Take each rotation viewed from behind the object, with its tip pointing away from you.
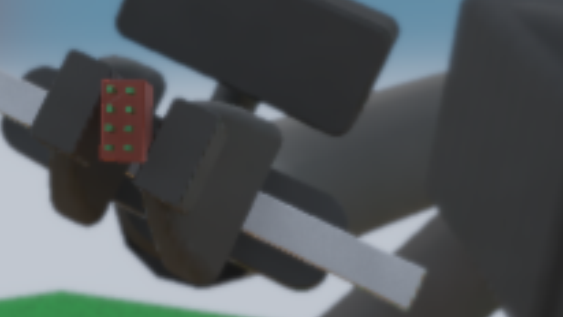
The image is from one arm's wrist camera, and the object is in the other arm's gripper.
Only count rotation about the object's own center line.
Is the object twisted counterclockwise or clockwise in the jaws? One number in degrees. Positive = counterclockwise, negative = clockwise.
-23
